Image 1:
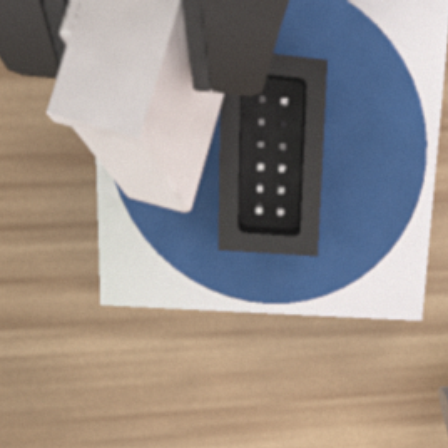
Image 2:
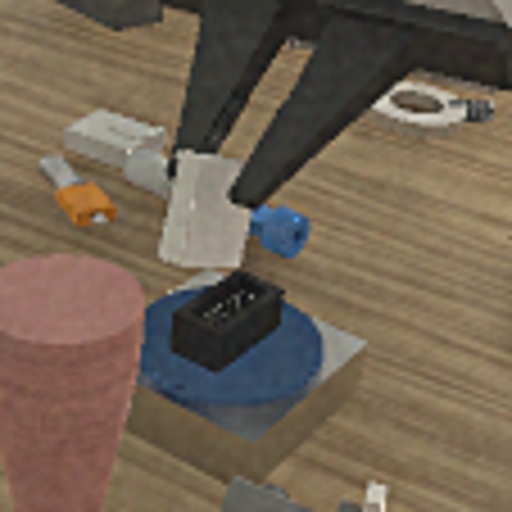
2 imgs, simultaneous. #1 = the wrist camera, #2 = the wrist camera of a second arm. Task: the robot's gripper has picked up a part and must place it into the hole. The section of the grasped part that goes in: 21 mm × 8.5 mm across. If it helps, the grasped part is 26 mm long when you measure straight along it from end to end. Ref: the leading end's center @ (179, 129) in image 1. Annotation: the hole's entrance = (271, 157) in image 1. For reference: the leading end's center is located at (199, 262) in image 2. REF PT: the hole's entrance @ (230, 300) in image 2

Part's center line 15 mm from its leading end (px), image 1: (152, 73)
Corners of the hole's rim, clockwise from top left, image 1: (240, 71), (307, 78), (300, 237), (237, 232)
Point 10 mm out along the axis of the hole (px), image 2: (234, 265)
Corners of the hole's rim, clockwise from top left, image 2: (188, 311), (241, 276), (270, 289), (218, 326)
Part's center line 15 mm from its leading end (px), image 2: (212, 204)
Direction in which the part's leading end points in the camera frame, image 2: [-0.24, 0.96, 0.12]
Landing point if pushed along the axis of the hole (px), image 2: (197, 277)
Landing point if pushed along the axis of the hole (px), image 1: (182, 129)

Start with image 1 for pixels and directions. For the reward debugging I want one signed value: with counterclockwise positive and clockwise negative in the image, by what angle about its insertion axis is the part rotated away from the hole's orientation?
-12°

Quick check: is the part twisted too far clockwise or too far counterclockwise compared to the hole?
clockwise

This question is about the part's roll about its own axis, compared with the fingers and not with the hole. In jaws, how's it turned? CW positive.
+12°

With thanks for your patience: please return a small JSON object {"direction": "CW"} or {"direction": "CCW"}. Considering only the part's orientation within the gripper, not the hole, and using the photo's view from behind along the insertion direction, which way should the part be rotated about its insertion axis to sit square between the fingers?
{"direction": "CCW"}

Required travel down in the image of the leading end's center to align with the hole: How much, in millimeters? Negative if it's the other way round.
4

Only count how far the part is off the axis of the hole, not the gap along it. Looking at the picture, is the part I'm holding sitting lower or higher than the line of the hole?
higher

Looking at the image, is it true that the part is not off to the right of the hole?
Yes

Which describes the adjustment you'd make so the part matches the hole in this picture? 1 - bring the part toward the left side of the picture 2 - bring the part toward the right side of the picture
2

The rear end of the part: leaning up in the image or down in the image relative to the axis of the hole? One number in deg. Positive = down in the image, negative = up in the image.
-23

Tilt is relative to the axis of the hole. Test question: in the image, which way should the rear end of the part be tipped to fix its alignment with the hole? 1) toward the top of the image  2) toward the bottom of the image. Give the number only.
2

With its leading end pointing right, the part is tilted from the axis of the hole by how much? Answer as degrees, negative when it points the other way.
4

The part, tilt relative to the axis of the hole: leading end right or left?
Right
